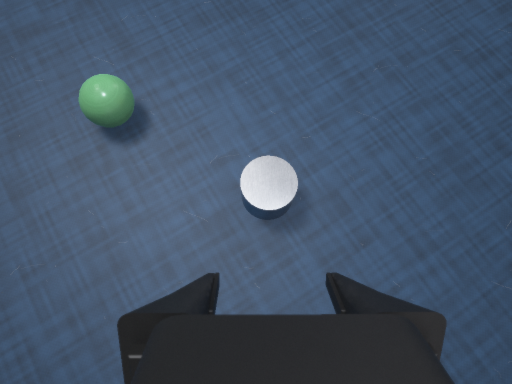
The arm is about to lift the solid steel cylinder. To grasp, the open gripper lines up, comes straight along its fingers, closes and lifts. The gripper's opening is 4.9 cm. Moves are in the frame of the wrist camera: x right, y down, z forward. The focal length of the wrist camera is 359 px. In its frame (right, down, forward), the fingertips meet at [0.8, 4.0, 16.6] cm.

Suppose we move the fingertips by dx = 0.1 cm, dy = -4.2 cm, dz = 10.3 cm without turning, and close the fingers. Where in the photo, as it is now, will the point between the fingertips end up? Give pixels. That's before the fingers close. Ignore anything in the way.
[267, 189]

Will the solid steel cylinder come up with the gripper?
Yes
